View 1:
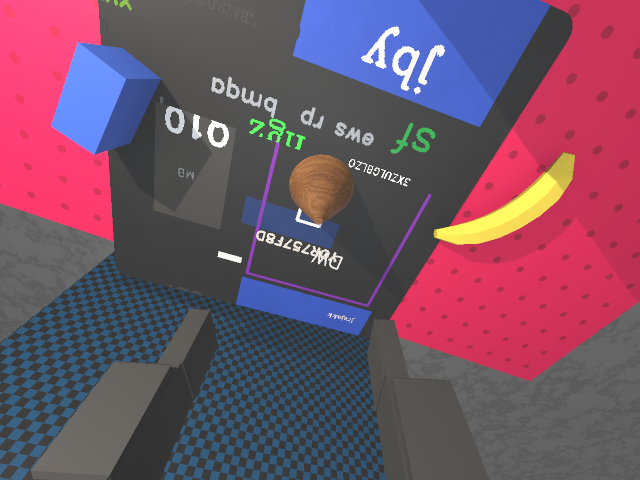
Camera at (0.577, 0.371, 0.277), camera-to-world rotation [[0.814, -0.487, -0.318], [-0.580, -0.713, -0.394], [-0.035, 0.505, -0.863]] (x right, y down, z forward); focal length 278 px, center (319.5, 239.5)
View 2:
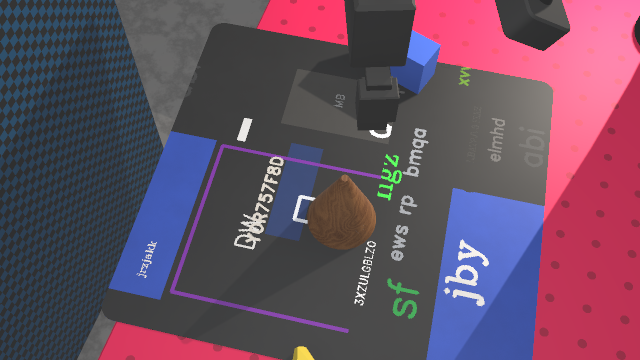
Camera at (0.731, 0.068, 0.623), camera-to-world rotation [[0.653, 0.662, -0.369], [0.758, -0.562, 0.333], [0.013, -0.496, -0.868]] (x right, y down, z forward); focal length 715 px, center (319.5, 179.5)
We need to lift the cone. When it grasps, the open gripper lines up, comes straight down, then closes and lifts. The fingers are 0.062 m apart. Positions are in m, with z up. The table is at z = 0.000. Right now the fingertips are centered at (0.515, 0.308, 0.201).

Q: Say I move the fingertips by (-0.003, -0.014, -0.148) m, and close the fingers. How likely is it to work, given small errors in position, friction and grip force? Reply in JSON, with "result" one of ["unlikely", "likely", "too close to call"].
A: {"result": "likely"}

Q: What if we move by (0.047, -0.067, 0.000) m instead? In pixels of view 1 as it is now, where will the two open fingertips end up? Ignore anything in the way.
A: (400, 376) and (542, 384)

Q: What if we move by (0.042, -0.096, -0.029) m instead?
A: (404, 359) and (513, 365)

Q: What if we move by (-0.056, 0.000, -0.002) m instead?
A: (132, 371) and (264, 379)

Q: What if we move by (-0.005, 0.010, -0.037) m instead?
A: (219, 263) and (342, 270)
